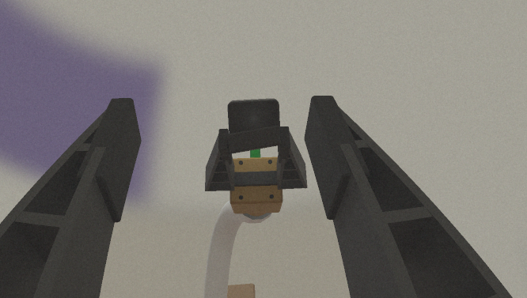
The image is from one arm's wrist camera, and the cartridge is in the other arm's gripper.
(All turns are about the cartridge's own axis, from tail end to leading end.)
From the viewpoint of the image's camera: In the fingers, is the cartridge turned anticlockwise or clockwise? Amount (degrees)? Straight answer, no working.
Anticlockwise, 8°
